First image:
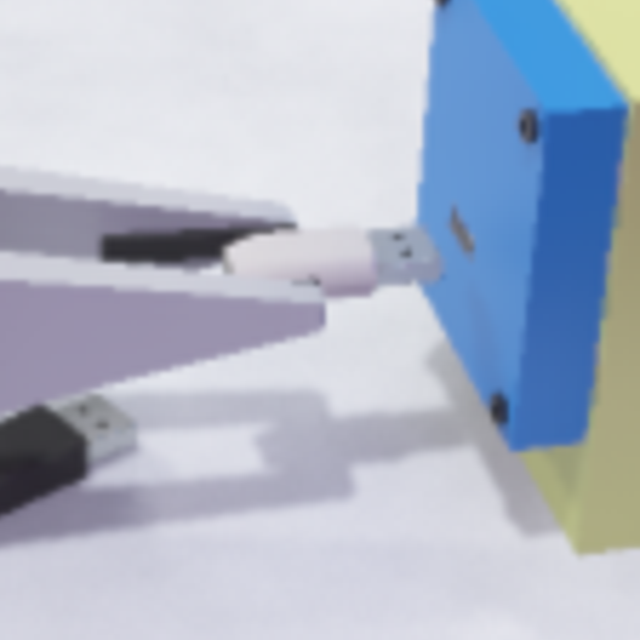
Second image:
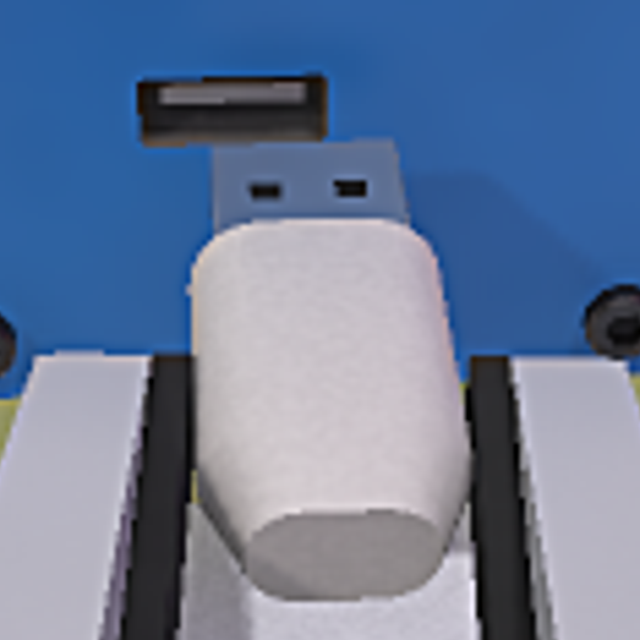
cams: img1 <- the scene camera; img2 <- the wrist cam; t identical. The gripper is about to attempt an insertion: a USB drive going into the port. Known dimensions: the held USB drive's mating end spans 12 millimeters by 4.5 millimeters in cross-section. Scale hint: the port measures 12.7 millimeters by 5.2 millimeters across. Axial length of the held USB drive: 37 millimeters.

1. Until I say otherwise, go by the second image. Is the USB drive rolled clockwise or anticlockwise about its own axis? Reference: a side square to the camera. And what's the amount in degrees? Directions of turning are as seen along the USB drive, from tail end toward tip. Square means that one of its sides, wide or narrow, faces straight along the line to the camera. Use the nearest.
5 degrees clockwise
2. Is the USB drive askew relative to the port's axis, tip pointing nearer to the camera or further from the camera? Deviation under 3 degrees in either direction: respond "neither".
neither
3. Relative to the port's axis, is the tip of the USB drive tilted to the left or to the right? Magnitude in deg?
0 degrees
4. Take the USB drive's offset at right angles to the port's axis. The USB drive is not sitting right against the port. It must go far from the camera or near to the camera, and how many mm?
Near to the camera, by 0.8 mm.
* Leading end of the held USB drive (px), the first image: (432, 252)
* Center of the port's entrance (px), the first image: (461, 233)
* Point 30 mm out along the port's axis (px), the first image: (297, 250)
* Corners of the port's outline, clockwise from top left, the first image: (451, 202), (473, 239), (471, 265), (449, 227)
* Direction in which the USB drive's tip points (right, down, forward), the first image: [0.94, -0.12, 0.31]
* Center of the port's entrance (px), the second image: (233, 111)
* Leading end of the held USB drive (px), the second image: (303, 170)
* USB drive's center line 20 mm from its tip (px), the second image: (323, 359)
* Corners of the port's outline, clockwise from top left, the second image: (135, 79), (328, 74), (327, 142), (140, 147)
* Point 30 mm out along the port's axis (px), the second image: (251, 391)
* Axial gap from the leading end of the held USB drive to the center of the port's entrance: 6.7 mm
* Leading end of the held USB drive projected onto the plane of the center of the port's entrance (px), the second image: (297, 116)
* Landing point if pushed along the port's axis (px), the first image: (468, 248)
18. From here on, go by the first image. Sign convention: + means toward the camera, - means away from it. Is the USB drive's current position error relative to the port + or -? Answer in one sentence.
The error is +.
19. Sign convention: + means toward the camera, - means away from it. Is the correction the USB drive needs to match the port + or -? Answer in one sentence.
The correction is -.
